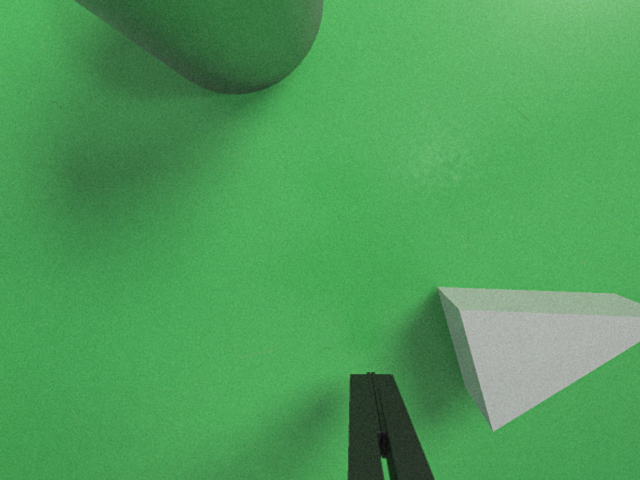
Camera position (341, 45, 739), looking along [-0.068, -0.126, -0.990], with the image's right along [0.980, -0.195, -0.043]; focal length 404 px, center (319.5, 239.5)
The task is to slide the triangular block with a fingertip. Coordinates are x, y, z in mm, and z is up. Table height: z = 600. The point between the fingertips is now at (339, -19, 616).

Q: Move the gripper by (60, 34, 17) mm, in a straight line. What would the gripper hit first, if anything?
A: The triangular block

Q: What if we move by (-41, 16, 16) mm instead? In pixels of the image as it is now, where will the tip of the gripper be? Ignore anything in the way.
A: (222, 381)

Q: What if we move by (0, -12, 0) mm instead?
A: (378, 416)

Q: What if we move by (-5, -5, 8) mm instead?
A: (359, 411)
